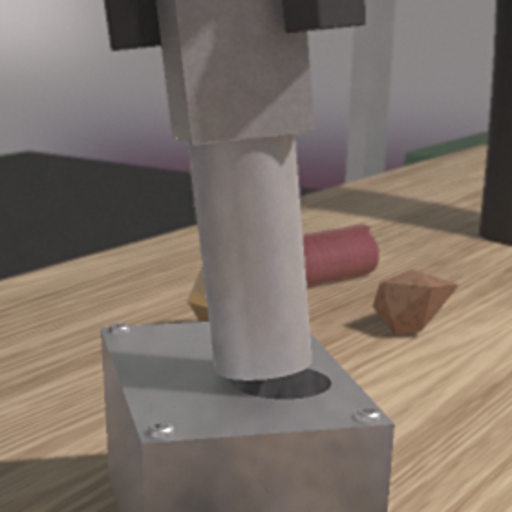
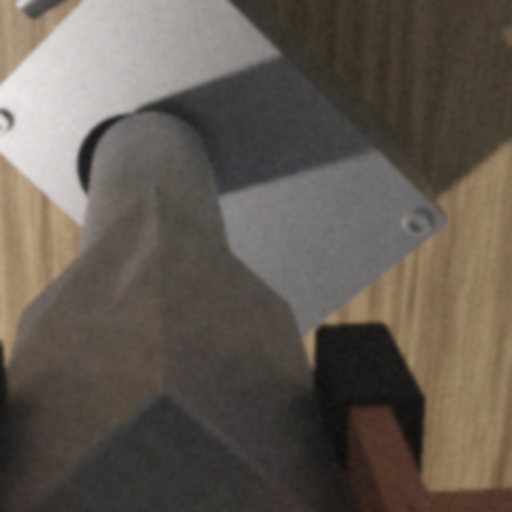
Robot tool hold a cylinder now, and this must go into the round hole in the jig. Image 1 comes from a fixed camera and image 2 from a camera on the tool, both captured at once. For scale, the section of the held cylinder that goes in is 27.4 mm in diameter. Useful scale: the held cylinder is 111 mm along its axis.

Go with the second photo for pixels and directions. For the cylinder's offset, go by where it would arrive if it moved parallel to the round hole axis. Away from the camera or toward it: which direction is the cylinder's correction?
Away from the camera.
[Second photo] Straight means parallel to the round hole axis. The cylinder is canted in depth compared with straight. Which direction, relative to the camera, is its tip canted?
Away from the camera
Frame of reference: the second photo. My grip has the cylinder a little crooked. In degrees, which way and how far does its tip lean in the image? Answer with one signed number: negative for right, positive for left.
6°
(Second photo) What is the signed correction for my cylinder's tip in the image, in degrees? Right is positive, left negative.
6°
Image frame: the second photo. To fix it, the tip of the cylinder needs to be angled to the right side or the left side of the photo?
It needs to be angled to the right side.
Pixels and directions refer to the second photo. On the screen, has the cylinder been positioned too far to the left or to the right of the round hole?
It has been positioned too far to the right.
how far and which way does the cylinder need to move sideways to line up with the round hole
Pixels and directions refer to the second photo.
3.8 mm left
